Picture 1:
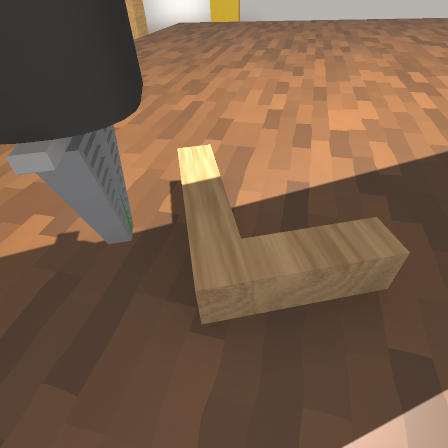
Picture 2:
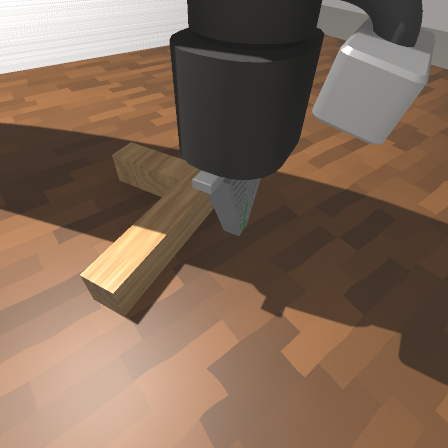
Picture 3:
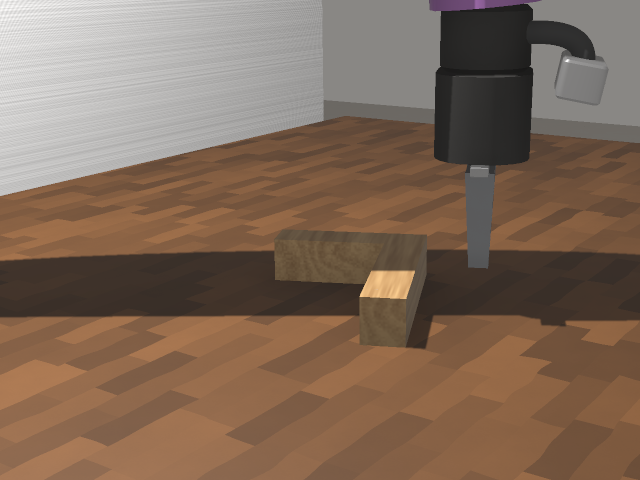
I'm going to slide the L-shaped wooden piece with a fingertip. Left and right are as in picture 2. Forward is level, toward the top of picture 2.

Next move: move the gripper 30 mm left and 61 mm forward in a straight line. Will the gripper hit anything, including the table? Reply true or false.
true
